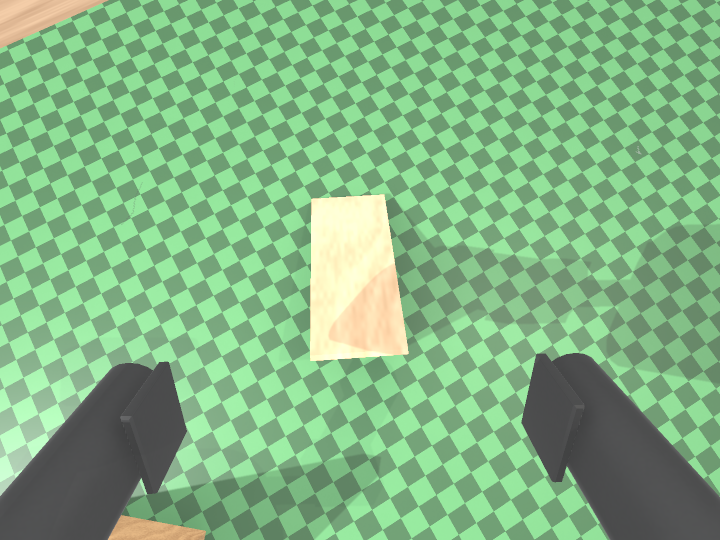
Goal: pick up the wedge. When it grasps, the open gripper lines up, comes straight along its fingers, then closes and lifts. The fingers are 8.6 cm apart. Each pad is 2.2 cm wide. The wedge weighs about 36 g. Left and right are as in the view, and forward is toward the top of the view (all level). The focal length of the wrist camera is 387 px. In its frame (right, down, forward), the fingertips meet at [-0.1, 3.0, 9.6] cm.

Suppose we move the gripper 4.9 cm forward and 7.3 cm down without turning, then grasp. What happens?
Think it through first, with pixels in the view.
Open fingertips: [260, 262] and [448, 259]
Their height above the table: 1.3 cm
Way in: clear.
The fingers overlap it by 3.3 cm from their tips.
Width at the pads: 3.6 cm
Once gripped, the pads press on it head-on.
Weight: about 36 g
Center of mass: [354, 292]
The pads can hold that.
Answer: It's held firmly, and lifts cleanly.
